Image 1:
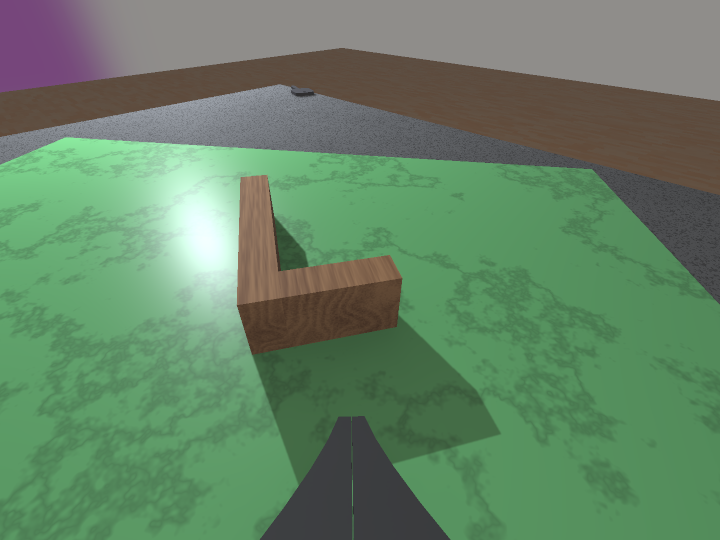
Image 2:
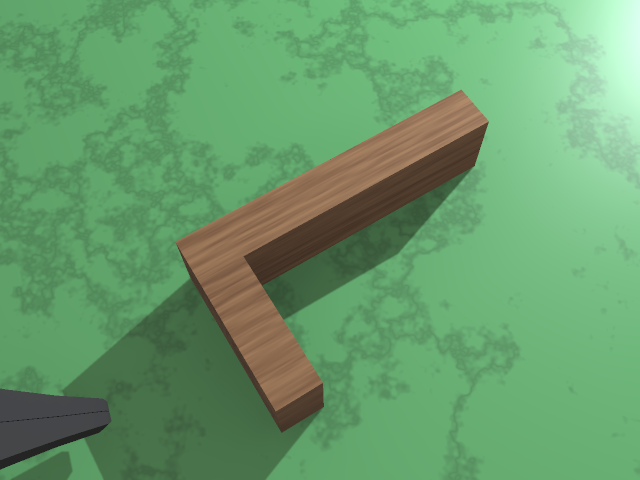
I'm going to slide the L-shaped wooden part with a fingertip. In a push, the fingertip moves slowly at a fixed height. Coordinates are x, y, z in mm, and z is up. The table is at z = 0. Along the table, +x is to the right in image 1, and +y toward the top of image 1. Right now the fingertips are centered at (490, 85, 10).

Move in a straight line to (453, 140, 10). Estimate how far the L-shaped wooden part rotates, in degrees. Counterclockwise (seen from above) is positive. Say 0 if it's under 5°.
-9
